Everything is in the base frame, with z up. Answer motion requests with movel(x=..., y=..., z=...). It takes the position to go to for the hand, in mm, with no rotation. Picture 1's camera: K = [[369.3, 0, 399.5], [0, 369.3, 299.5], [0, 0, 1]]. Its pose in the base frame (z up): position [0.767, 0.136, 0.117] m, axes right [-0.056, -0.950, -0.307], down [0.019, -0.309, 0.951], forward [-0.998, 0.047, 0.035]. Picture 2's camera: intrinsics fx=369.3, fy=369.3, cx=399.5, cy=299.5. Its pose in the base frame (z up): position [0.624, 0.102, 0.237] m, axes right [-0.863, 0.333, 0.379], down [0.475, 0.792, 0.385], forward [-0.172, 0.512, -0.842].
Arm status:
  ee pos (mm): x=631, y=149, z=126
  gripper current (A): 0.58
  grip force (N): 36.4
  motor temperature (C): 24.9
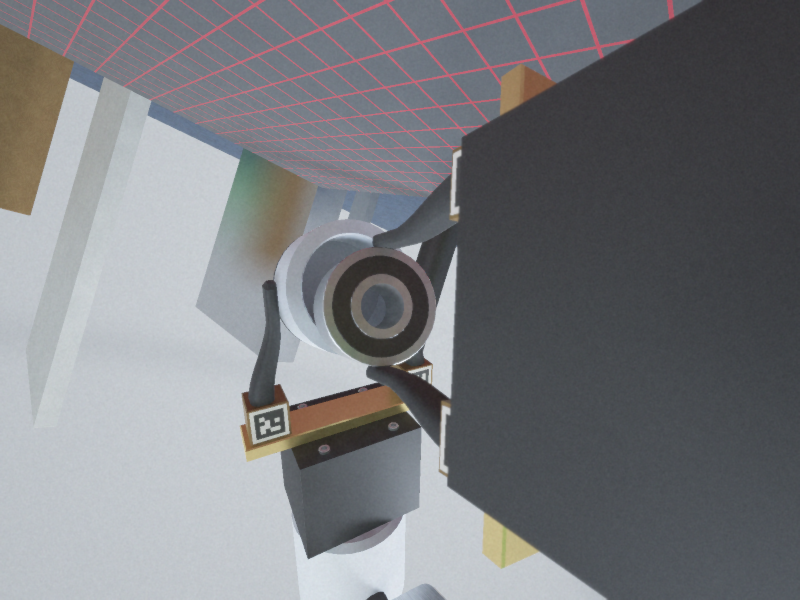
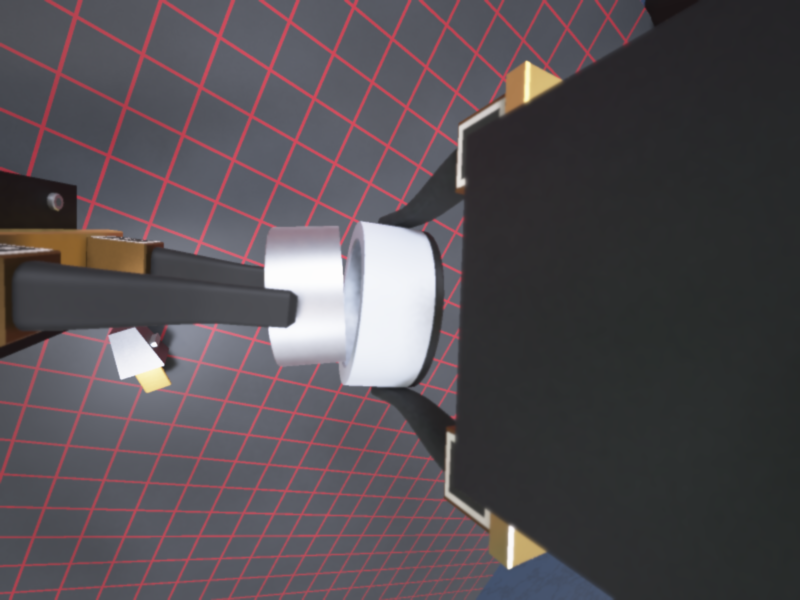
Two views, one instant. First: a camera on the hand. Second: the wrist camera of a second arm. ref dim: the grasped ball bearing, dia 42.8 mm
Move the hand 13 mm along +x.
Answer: movel(x=644, y=149, z=126)
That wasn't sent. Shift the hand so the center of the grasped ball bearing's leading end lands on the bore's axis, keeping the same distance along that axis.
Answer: movel(x=633, y=154, z=119)
